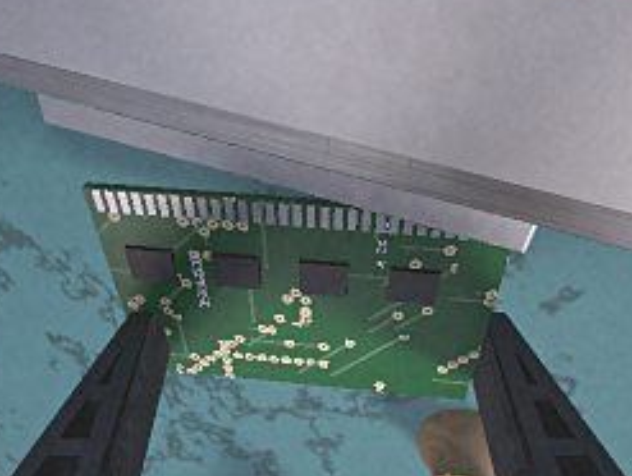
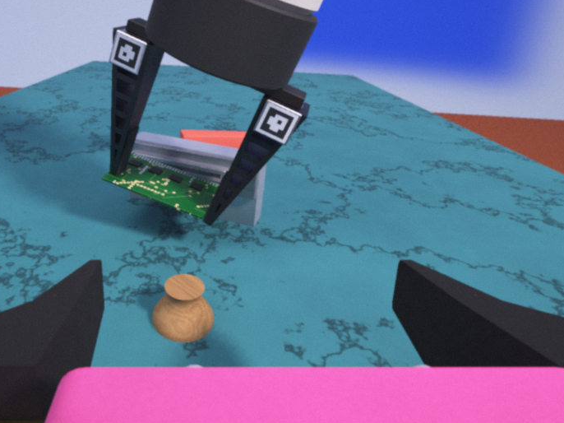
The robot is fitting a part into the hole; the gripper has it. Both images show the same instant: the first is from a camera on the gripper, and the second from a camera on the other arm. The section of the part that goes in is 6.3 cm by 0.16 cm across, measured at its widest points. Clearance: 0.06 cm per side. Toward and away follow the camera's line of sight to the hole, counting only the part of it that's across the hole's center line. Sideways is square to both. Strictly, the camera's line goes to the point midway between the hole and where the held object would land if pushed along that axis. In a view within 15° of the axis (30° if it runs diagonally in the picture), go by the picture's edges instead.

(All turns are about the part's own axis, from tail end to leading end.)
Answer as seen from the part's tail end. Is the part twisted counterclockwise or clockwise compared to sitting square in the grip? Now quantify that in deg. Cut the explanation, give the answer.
counterclockwise, 7 degrees
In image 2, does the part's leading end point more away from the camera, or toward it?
away
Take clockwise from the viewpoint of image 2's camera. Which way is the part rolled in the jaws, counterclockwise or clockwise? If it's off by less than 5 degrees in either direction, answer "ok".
counterclockwise
